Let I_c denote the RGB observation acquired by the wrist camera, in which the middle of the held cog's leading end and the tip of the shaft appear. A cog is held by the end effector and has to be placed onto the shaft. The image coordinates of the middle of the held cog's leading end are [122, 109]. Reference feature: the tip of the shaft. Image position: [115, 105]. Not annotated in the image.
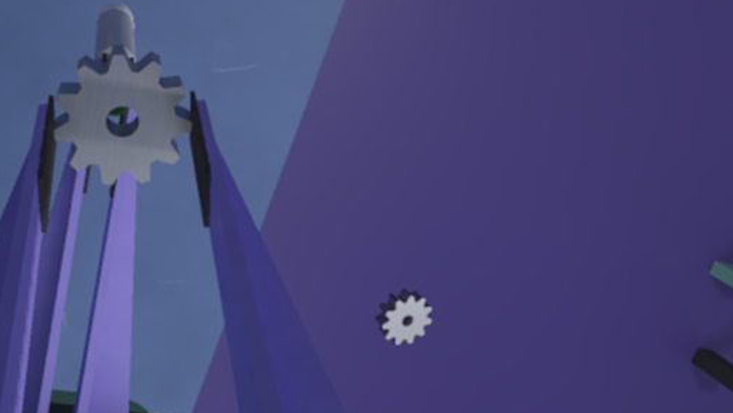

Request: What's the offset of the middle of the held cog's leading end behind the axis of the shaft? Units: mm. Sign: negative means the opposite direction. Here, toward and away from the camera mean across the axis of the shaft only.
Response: 0.5
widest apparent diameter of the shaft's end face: 18 px
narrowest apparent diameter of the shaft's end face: 17 px
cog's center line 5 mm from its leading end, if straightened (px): [122, 115]
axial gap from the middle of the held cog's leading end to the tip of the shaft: 1.4 mm
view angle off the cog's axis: 19°
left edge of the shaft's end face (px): [105, 105]
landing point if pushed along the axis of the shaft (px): [122, 107]
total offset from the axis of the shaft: 1.9 mm
